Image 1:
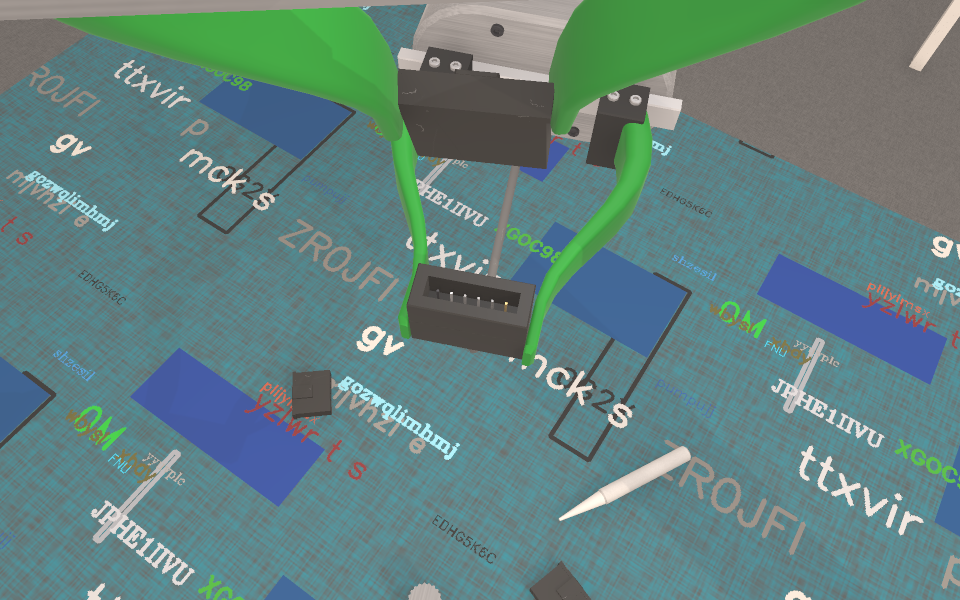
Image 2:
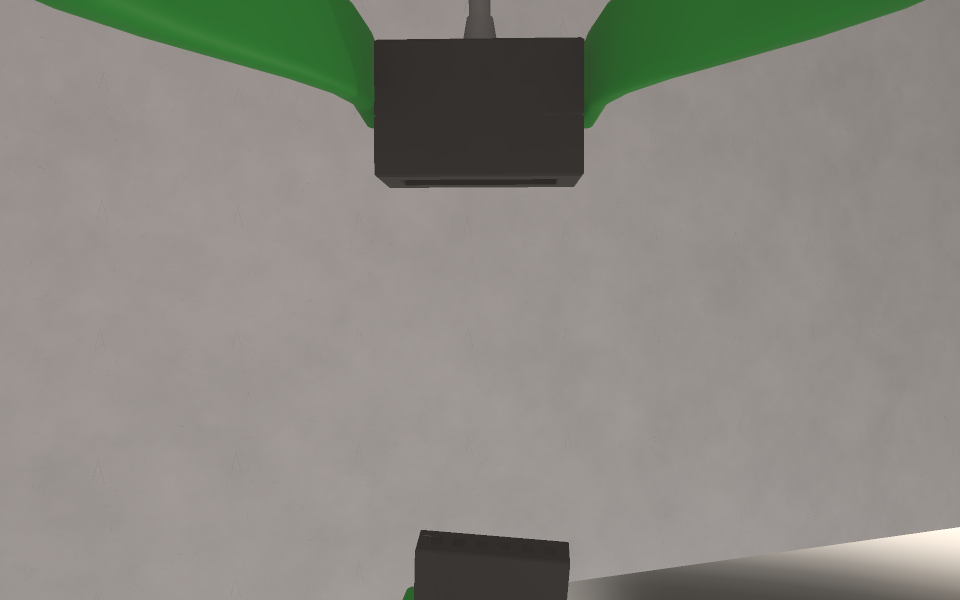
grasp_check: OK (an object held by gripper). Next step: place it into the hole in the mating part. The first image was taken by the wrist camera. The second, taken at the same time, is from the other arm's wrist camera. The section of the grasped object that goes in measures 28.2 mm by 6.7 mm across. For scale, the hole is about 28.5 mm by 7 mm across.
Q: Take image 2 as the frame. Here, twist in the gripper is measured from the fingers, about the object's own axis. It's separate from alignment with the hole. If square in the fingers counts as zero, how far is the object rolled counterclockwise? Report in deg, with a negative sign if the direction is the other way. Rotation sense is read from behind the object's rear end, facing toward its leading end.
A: -11
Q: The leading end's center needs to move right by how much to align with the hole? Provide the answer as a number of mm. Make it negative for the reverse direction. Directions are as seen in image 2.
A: -2.4
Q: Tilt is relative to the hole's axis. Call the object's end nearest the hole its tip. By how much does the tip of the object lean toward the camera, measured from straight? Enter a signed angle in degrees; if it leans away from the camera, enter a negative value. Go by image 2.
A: 15°
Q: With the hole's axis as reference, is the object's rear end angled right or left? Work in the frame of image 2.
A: left
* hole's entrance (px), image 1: (471, 294)
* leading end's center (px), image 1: (483, 148)
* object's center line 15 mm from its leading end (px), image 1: (477, 115)
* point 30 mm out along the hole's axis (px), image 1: (471, 241)
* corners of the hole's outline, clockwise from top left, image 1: (428, 275), (520, 293), (516, 313), (422, 295)
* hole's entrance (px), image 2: (480, 182)
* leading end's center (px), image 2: (493, 545)
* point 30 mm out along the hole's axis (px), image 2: (480, 344)
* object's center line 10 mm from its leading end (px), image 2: (490, 591)
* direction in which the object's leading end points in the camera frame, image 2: [0.04, -0.96, -0.27]
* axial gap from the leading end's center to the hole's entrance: 67.2 mm
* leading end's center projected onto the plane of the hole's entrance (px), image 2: (493, 181)
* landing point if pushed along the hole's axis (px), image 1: (480, 293)
